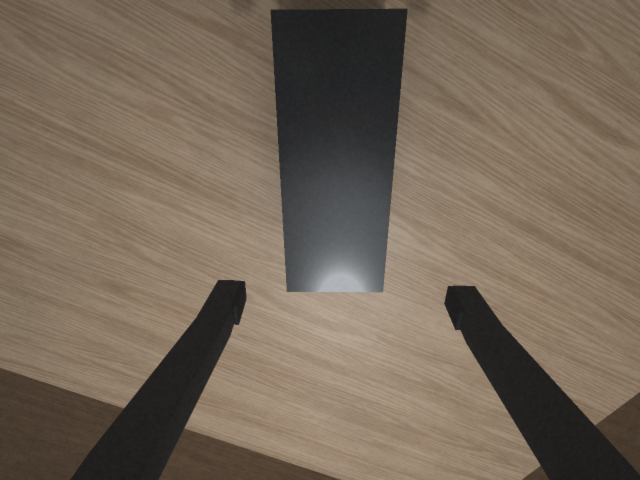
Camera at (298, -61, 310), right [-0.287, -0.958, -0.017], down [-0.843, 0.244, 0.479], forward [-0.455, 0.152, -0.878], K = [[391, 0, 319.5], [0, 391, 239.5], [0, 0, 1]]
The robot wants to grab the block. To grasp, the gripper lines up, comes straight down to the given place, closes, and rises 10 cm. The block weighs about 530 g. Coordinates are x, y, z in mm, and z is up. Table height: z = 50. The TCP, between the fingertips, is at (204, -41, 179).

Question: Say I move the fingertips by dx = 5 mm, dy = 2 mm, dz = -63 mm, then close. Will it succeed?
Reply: Yes

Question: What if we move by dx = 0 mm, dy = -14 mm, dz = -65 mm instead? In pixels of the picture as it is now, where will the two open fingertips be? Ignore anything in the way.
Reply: (290, 214) and (439, 217)

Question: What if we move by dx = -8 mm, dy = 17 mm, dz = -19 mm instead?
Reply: (227, 287) and (401, 291)

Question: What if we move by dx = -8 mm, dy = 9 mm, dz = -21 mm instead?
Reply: (242, 281) and (416, 285)

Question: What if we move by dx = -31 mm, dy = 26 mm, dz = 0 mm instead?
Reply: (219, 355) and (398, 360)
